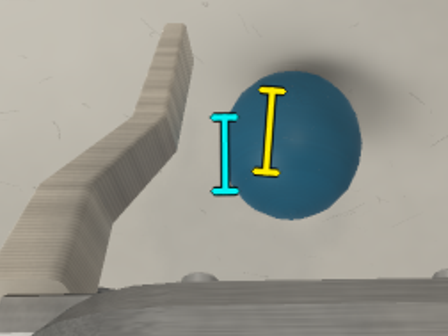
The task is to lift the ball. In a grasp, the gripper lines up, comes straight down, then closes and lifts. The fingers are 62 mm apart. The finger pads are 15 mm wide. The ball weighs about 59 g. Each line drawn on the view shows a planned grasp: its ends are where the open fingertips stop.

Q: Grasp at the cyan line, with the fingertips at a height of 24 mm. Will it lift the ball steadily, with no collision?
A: No.
